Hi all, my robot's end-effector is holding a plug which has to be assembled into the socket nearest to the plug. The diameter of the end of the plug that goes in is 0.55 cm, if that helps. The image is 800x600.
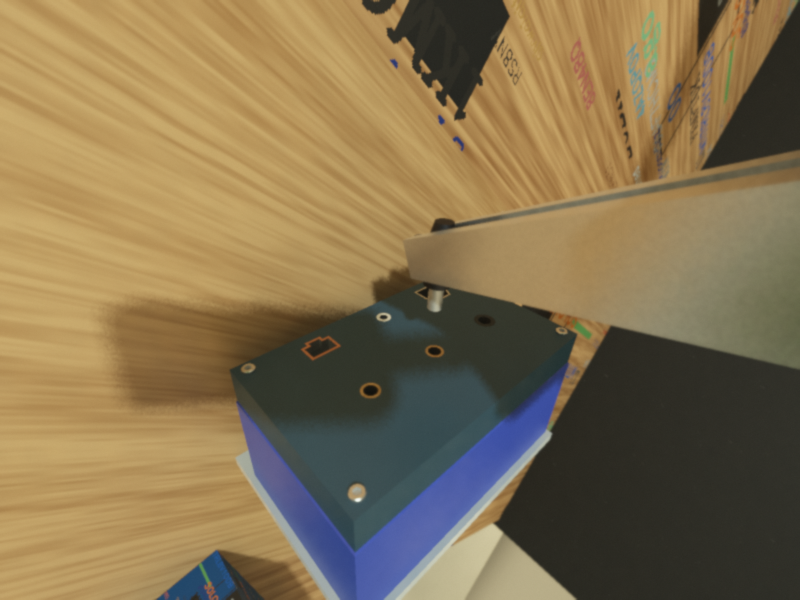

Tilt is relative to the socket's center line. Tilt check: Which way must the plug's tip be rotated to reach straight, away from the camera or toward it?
The tip must be rotated 2° away from the camera.
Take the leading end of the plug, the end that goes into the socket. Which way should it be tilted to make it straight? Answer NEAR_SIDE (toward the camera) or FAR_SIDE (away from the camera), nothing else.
FAR_SIDE
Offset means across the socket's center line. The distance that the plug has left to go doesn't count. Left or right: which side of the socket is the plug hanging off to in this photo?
left
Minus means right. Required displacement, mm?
-1.9 mm
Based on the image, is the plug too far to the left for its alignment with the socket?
Yes
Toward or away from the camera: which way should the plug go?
Away from the camera
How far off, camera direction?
8.6 mm too close to the camera.
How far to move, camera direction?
8.6 mm away from the camera.
